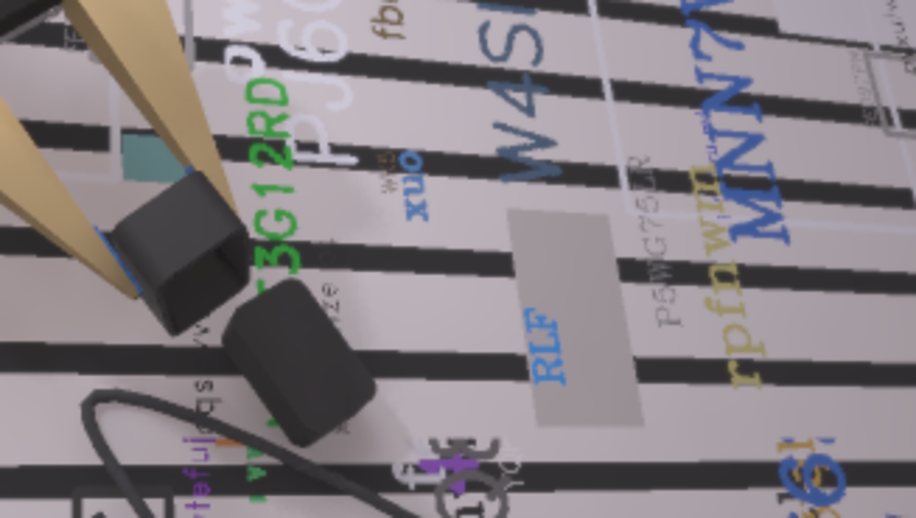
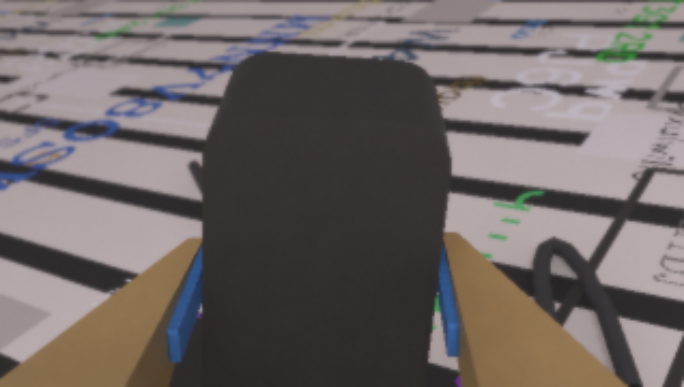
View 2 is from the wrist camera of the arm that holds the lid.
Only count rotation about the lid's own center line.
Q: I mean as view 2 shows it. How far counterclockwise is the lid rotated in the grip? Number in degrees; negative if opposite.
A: -5
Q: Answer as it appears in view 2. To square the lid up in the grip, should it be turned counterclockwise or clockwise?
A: counterclockwise
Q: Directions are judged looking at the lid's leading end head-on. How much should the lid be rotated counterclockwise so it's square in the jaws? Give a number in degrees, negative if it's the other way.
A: -5
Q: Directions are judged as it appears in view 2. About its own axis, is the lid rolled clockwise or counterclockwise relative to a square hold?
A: clockwise
